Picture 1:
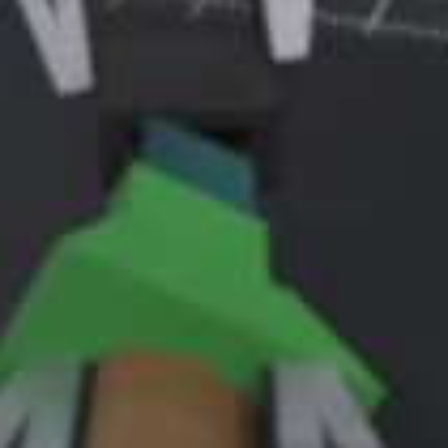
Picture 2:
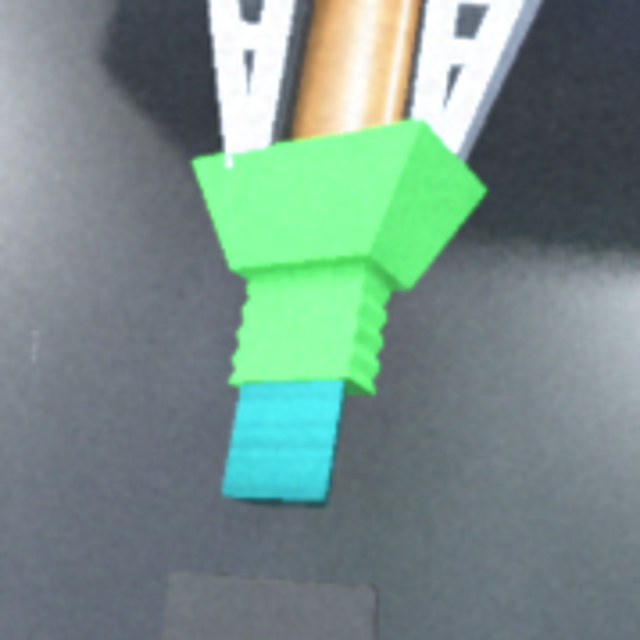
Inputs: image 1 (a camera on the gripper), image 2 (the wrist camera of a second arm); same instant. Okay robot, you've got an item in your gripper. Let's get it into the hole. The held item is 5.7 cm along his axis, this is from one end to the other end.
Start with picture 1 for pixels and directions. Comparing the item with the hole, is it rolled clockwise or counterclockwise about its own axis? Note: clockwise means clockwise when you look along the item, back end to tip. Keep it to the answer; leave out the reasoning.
Clockwise

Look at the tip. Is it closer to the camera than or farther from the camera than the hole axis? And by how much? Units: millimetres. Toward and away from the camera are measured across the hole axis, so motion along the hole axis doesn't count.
2.6 mm closer

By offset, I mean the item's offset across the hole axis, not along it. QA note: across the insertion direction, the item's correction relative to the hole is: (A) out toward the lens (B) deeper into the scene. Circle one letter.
B

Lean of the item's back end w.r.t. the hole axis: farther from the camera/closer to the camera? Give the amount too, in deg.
7 deg farther
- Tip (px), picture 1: [192, 149]
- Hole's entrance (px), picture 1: [190, 149]
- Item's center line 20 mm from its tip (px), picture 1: [185, 280]
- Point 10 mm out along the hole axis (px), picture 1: [195, 192]
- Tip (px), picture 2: [281, 502]
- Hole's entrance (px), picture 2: [278, 578]
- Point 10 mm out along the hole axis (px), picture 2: [285, 466]
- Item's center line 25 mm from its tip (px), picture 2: [325, 244]
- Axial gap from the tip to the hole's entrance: 6.6 mm
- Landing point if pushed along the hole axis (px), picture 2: [276, 579]
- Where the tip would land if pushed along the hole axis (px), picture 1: [188, 124]
